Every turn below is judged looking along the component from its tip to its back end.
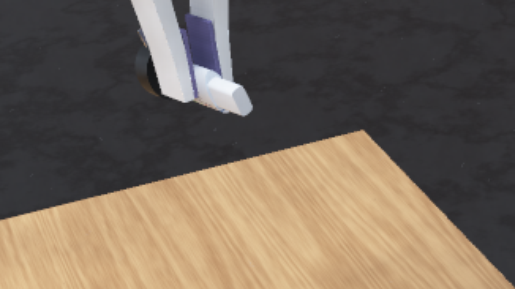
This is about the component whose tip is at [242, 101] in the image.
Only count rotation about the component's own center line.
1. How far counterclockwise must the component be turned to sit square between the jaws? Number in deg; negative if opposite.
-17

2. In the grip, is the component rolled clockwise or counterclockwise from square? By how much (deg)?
counterclockwise, 17°
